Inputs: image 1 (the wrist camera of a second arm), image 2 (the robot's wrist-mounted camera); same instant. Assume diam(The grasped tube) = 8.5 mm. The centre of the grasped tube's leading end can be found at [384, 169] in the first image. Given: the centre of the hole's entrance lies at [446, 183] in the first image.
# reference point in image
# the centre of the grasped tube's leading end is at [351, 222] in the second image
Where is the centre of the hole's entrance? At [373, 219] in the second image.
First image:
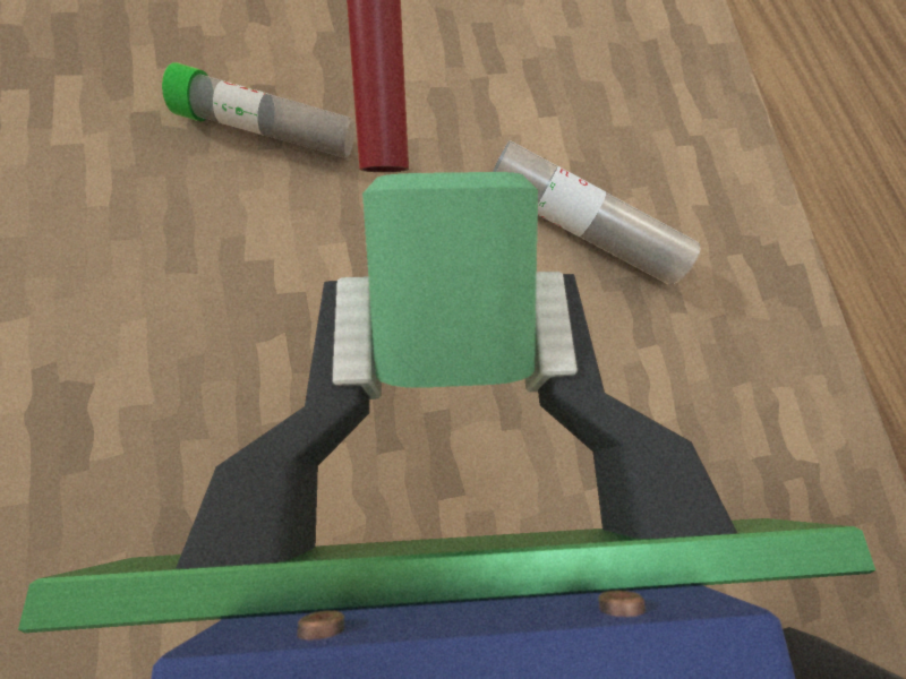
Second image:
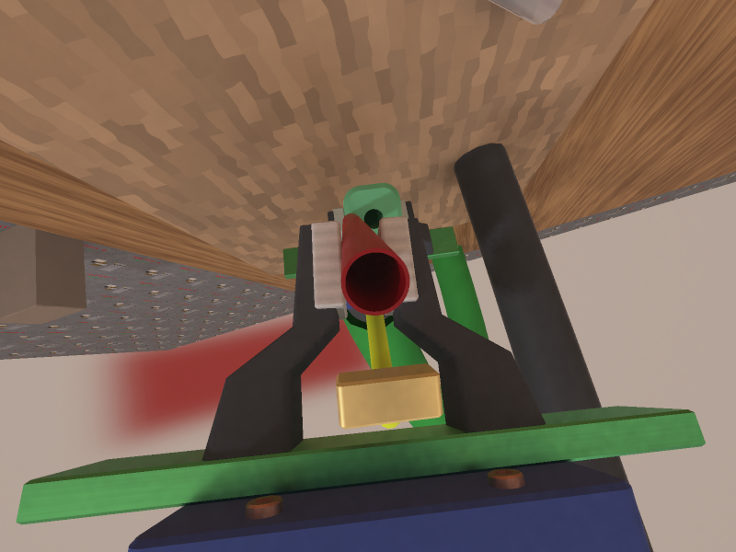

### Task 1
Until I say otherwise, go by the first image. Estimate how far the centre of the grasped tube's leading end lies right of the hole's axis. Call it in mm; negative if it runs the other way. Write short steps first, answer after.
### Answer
Leading end at [384, 169], hole at [446, 183]
Gap along the axis ≈ 2.5 mm
Pushed straight in, it lands at [385, 184]
Its miss has a component of 60.8 px left
Scale that way ≈ 5.71 px/mm
Offset = 60.8 / 5.71 = 10.6 mm
Answer: -10.6
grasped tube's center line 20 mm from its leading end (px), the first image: [376, 38]
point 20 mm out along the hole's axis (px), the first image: [442, 56]
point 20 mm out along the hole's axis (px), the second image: [378, 221]
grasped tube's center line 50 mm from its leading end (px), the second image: [355, 231]
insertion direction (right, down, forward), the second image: [-0.08, -0.20, 0.98]
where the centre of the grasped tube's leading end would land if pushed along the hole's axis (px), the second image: [351, 222]
